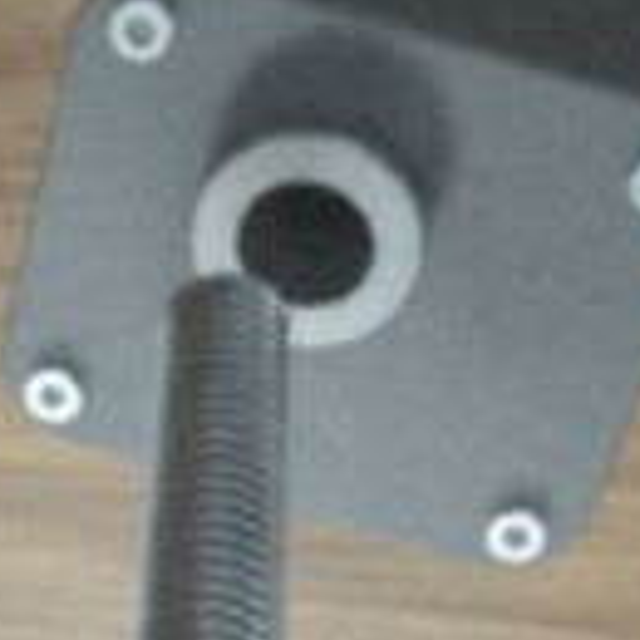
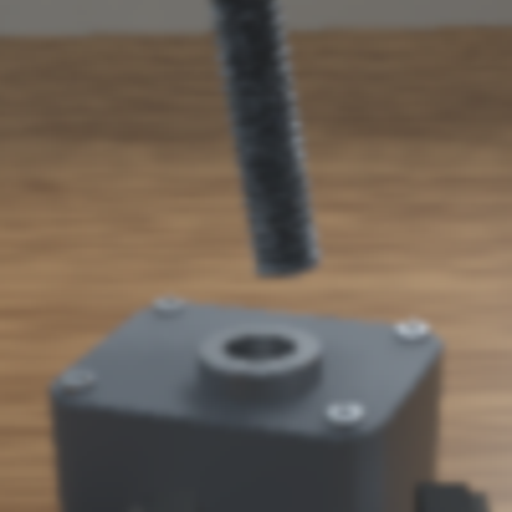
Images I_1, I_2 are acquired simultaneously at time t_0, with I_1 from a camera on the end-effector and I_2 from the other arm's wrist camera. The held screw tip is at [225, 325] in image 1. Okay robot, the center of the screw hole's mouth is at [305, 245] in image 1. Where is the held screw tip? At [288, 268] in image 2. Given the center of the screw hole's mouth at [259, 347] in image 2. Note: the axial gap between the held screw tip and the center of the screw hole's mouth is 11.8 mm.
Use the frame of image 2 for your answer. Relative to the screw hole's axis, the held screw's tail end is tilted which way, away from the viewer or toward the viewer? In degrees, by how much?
away, 1 deg
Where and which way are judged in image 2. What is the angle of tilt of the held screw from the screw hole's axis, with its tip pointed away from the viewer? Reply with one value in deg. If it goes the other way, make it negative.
-1
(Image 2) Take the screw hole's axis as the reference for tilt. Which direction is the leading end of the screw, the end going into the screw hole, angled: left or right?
right
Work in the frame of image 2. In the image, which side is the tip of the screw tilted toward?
Right
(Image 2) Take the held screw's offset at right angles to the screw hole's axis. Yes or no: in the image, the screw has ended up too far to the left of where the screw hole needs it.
No
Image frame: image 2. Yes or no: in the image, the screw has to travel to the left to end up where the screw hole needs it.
Yes
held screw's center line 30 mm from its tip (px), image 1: [213, 559]
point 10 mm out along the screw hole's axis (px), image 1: [283, 311]
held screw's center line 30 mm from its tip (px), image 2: [252, 52]
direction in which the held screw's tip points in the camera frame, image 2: [0.19, 0.85, 0.50]
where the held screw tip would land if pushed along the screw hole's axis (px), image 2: [288, 346]
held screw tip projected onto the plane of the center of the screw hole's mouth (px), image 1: [252, 247]
